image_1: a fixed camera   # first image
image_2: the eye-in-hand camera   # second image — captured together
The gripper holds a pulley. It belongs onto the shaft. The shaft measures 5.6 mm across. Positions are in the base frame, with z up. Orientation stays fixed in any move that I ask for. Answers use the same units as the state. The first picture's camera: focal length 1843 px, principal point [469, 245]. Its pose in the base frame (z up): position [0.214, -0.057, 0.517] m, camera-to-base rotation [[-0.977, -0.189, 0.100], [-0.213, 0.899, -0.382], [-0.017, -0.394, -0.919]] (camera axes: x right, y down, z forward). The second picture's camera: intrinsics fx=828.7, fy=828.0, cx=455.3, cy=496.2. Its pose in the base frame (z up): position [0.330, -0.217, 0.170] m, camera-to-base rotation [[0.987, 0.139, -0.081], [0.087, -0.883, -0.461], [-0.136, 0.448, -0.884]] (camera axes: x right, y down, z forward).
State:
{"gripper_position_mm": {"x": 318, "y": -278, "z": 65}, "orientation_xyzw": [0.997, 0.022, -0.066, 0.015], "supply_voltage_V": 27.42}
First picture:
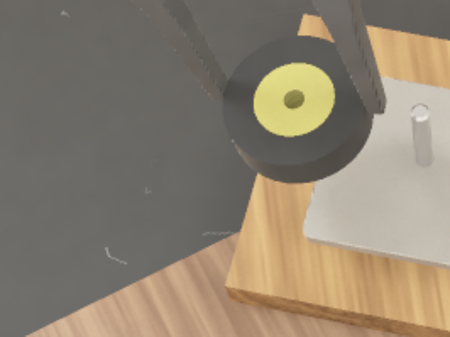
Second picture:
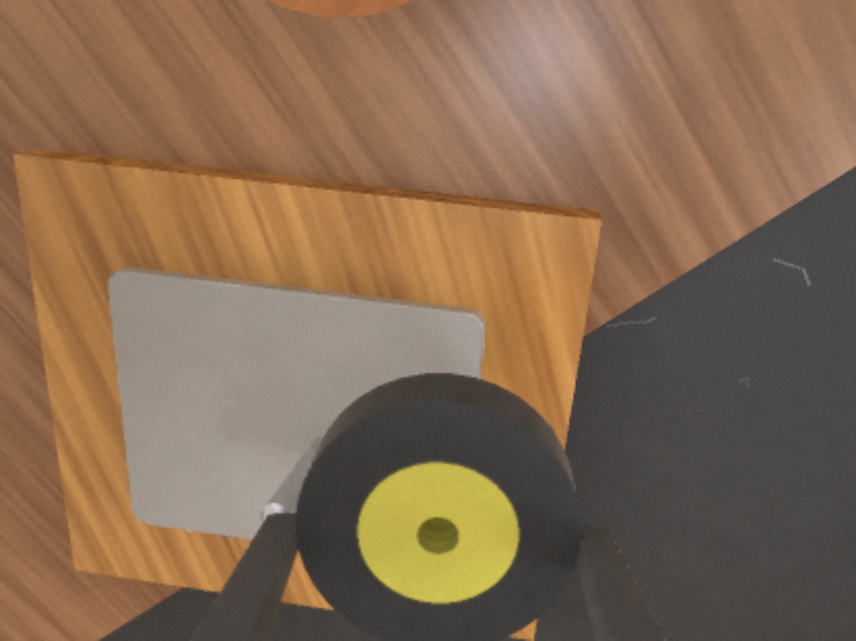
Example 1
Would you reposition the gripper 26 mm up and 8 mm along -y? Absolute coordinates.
{"x": 318, "y": -286, "z": 91}
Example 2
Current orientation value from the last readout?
[0.997, 0.022, -0.066, 0.015]
